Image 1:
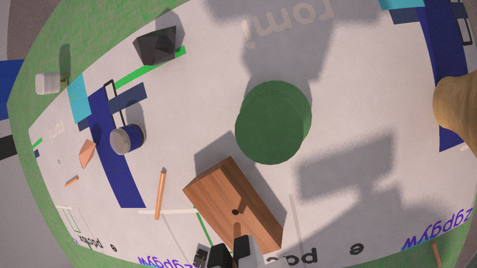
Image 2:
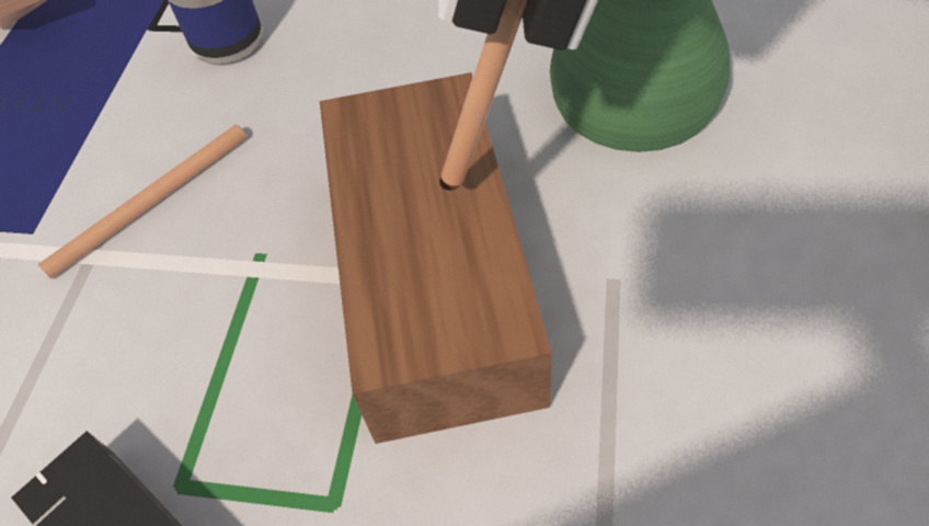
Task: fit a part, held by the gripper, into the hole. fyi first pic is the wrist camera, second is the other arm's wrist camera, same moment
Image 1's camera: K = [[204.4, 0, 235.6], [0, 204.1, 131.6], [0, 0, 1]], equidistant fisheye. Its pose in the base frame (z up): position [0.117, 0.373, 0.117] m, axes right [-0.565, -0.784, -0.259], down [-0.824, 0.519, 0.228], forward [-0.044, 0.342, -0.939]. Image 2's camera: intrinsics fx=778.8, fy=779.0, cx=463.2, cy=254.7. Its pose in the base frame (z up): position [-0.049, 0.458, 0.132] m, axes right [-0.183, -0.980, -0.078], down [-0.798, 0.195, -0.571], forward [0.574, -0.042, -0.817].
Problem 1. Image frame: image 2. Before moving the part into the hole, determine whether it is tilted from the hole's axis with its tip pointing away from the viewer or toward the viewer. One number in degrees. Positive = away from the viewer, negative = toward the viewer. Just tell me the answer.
-4
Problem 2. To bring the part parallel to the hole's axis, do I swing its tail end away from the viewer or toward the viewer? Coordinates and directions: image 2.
toward
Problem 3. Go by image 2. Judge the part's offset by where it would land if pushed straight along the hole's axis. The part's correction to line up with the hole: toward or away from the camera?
Away
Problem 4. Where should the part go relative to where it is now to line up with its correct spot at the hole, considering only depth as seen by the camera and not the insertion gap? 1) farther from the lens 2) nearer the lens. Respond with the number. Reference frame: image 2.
1
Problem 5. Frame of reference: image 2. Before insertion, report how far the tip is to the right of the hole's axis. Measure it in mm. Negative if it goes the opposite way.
0.4
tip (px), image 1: (237, 225)
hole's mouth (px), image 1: (235, 212)
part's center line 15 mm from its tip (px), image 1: (237, 235)
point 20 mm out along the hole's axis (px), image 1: (226, 229)
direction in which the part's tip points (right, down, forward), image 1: [0.00, 0.00, 1.00]
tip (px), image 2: (452, 178)
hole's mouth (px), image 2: (450, 181)
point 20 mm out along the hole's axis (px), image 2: (441, 117)
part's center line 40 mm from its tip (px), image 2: (508, 13)
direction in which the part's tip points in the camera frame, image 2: [-0.25, 0.64, 0.73]
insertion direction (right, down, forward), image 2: [0.08, 0.57, 0.82]
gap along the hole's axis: 8.1 mm
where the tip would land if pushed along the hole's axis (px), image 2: (455, 202)
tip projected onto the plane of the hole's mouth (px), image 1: (240, 218)
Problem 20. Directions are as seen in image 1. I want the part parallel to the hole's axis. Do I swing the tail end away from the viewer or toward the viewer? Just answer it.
away
